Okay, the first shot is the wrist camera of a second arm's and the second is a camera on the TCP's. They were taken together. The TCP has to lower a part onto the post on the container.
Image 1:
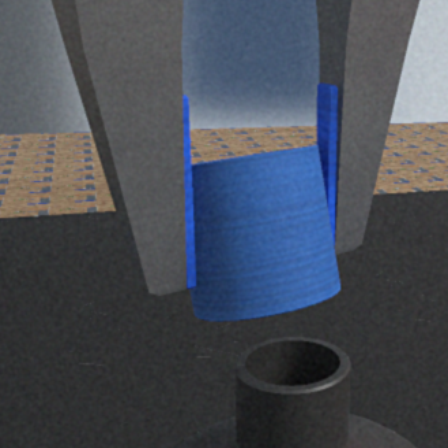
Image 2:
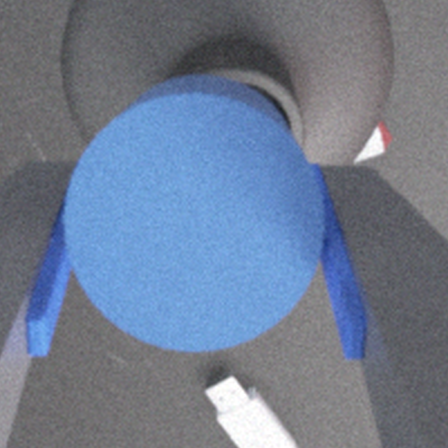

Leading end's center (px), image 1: (268,300)
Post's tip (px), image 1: (293,361)
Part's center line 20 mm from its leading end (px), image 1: (251,205)
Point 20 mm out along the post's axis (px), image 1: (293,276)
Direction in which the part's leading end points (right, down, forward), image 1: [0.15, 0.98, 0.14]
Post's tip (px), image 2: (233,137)
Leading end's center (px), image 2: (201,172)
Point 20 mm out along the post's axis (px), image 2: (238,191)
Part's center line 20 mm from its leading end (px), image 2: (196,202)
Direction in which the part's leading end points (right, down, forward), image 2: [0.03, -0.03, 1.00]
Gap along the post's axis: 16 mm
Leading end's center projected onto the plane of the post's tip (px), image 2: (201,132)
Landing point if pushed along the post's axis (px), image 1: (269,367)

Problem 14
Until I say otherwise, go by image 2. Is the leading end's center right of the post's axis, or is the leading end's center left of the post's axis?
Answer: Left

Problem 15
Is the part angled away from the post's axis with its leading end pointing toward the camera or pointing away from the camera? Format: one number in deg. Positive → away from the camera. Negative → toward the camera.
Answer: +15

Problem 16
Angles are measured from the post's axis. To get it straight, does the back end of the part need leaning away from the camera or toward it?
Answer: Away from the camera

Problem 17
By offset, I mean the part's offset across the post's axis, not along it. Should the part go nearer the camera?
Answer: No

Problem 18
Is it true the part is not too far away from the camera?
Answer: Yes
